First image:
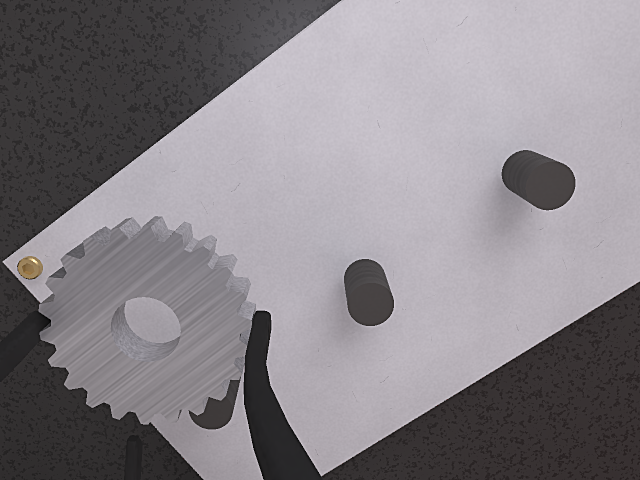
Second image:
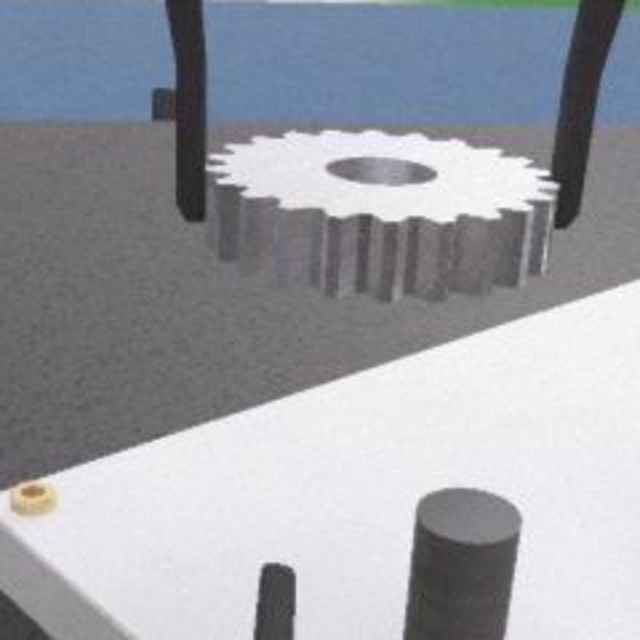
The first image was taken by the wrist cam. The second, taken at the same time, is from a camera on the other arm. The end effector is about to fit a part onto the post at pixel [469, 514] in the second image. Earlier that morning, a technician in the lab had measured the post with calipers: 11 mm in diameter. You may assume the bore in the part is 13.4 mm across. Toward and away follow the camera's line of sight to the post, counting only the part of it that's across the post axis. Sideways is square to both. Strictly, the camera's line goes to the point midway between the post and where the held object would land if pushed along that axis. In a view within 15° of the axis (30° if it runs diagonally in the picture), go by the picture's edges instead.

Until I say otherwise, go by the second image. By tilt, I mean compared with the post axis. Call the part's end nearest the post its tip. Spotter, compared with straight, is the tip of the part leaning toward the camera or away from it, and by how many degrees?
Toward the camera, 2°

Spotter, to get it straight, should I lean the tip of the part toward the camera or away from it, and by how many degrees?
Away from the camera, 2°

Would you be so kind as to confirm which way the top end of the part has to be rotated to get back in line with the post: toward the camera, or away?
Toward

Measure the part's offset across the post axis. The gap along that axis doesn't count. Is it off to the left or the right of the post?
left

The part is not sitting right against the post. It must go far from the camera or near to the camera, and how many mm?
Near to the camera, by 31.7 mm.
